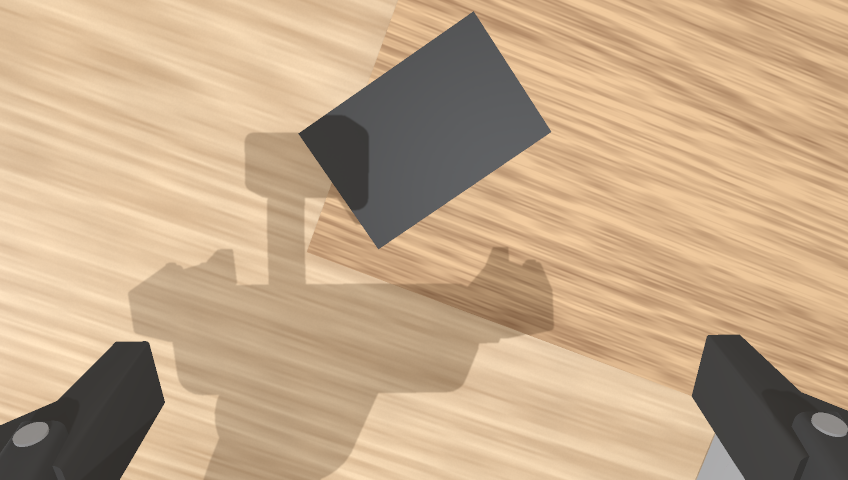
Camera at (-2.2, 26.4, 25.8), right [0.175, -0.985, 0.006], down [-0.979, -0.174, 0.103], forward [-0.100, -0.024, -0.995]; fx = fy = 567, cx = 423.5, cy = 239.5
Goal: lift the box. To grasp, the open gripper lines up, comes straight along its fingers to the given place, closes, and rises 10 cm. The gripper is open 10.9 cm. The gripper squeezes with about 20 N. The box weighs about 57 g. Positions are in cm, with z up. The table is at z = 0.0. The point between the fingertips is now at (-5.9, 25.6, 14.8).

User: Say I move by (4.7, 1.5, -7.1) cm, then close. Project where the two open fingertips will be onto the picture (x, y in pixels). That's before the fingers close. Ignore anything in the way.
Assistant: (233, 146) and (578, 143)

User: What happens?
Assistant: It's held firmly, and lifts cleanly.

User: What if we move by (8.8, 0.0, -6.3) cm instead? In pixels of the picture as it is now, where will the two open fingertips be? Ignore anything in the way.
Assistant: (293, 18) and (661, 15)

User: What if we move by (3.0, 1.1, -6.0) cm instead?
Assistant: (226, 204) and (589, 200)

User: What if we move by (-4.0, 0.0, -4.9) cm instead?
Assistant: (217, 446) and (587, 441)

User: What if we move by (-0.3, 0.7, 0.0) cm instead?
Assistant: (122, 383) and (663, 377)

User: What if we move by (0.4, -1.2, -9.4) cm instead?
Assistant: (310, 281) and (608, 278)

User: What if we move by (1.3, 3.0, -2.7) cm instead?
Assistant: (94, 265) and (538, 261)

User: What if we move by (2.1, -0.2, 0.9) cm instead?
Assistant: (159, 281) and (756, 275)

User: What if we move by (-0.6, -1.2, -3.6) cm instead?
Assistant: (262, 357) and (672, 352)
